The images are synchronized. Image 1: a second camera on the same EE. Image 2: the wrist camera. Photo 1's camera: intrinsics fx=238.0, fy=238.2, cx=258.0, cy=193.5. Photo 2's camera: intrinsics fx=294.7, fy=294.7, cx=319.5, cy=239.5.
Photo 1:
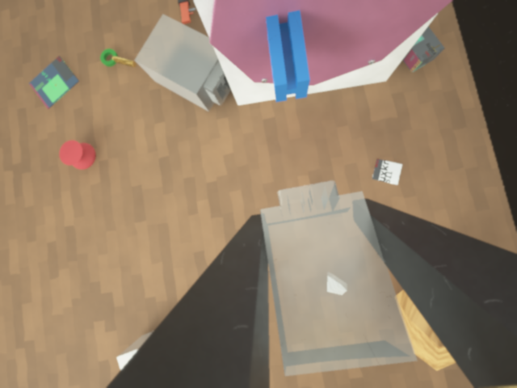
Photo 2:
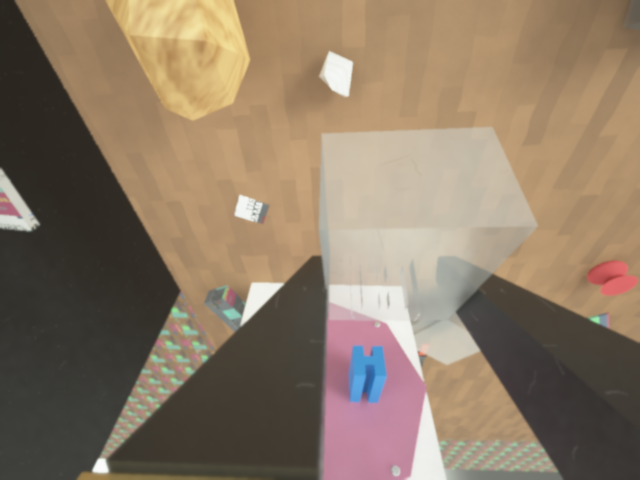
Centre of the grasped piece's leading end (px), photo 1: (304, 195)
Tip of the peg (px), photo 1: (291, 91)
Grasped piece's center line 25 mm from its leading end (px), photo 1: (314, 237)
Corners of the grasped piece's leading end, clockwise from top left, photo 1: (277, 190), (335, 179), (328, 199), (280, 207)
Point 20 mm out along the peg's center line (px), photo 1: (296, 125)
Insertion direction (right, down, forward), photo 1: [-0.12, -0.99, 0.09]
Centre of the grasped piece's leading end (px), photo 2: (381, 290)
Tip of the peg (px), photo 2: (369, 360)
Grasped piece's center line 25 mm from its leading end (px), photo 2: (387, 266)
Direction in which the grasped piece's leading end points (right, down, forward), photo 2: [0.06, 0.54, 0.84]
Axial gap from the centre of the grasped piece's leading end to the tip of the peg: 59.9 mm
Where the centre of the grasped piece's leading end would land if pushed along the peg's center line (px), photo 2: (368, 351)
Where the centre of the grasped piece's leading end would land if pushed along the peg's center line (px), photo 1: (291, 96)

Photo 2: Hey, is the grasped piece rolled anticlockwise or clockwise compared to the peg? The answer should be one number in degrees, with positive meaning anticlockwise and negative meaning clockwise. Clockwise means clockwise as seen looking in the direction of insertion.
0

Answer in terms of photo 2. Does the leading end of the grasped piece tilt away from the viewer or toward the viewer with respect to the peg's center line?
Away

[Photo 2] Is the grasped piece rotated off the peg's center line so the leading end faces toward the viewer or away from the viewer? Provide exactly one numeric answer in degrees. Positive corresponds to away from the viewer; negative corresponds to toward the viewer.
16

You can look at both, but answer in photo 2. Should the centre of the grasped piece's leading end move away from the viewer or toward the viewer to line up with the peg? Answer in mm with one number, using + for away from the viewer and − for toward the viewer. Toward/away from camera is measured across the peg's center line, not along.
-5.4

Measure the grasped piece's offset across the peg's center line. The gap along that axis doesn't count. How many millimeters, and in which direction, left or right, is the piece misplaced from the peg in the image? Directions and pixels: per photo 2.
1.8 mm, left

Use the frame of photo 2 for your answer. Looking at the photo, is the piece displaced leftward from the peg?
Yes
